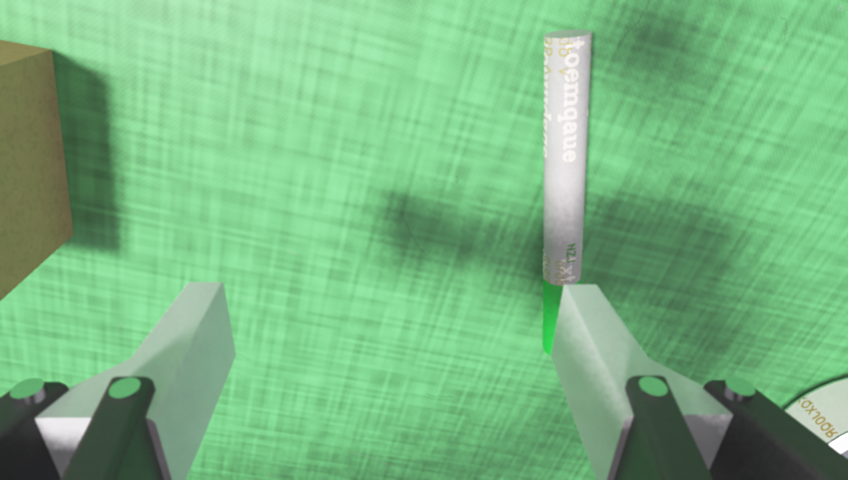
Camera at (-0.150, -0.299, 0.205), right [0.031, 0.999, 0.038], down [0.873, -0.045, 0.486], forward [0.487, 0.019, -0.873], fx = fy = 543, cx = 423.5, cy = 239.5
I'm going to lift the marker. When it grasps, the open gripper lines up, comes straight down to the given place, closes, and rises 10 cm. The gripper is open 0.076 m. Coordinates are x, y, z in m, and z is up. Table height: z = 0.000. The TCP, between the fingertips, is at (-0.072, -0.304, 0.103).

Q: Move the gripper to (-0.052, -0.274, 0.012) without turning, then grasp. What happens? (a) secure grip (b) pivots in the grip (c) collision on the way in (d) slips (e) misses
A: c

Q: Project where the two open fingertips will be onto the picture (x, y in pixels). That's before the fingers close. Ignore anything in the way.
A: (378, 217) and (568, 219)
